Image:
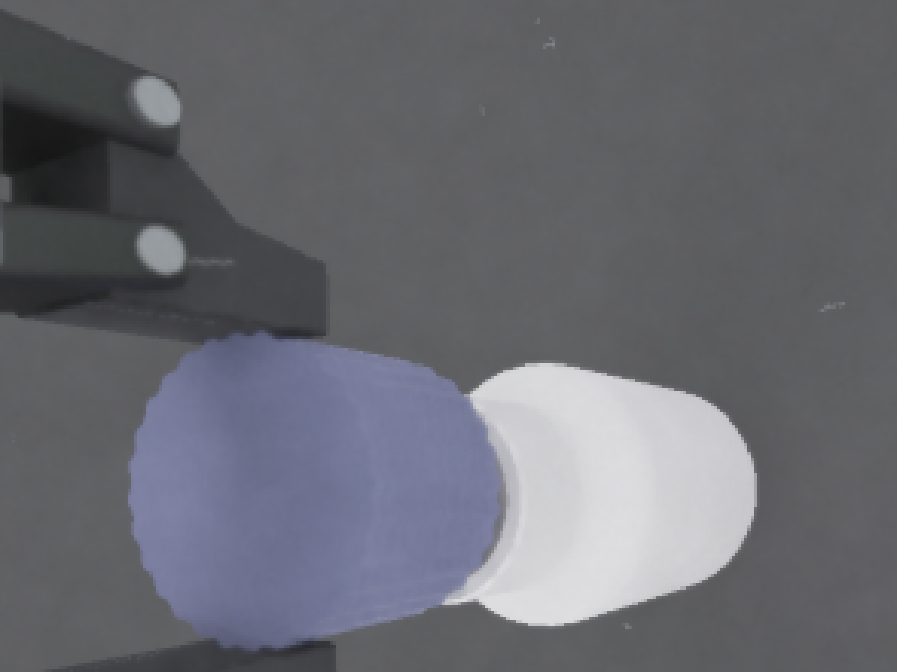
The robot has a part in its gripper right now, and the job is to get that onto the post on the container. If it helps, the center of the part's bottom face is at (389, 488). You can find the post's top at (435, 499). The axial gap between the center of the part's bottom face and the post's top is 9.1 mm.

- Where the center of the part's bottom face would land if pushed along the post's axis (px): (429, 487)
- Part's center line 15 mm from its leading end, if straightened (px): (312, 490)
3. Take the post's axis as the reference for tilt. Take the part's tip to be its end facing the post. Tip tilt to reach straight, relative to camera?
4° toward the camera.
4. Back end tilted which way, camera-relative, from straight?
Toward the camera.
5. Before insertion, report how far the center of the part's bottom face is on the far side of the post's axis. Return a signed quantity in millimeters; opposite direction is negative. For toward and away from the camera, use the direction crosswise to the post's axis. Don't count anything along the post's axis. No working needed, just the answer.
1.2
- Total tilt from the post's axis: 4°
